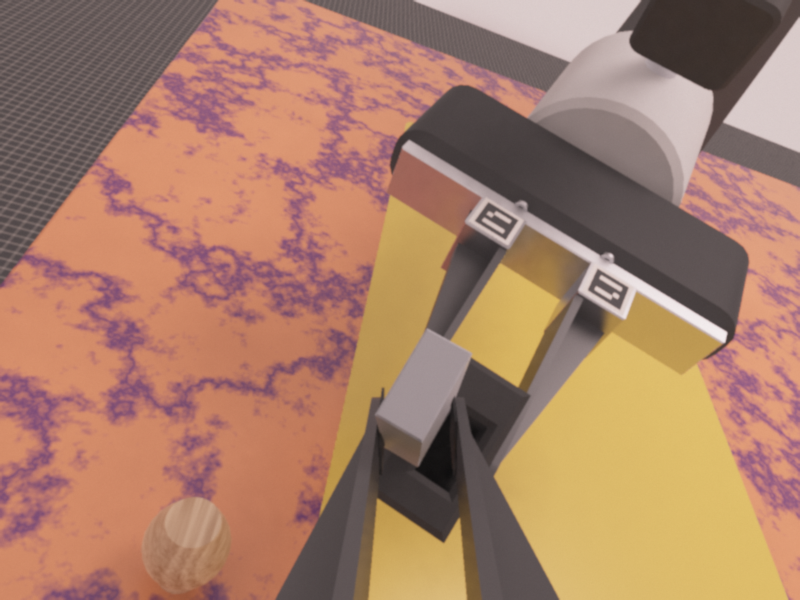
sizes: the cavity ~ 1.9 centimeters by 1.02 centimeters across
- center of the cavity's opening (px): (452, 448)
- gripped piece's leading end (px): (419, 424)
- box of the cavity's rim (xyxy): [414, 404, 489, 493]
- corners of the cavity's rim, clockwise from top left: (455, 404), (489, 427), (449, 493), (414, 470)
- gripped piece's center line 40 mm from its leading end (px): (423, 392)
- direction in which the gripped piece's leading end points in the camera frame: [0.01, 0.34, 0.94]
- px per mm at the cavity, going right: 4.0
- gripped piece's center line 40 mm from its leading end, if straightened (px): (434, 413)
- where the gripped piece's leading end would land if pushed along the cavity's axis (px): (419, 425)
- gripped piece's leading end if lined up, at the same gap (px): (452, 448)
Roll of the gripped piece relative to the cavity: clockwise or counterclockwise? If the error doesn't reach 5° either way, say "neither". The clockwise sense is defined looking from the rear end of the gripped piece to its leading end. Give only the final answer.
neither
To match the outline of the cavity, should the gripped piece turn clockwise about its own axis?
yes
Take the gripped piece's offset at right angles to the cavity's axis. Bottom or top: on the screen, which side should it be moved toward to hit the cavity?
bottom
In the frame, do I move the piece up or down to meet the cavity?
down
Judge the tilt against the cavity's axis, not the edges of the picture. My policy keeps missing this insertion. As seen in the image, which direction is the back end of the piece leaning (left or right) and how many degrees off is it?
Left, 3 degrees
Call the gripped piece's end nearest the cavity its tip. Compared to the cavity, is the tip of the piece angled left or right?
Right.
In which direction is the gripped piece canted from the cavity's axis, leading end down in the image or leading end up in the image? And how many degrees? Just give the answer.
down, 6°
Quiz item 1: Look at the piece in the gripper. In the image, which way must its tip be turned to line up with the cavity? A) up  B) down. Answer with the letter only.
A
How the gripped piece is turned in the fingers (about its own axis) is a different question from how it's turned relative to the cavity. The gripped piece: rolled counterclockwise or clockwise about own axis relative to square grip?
clockwise
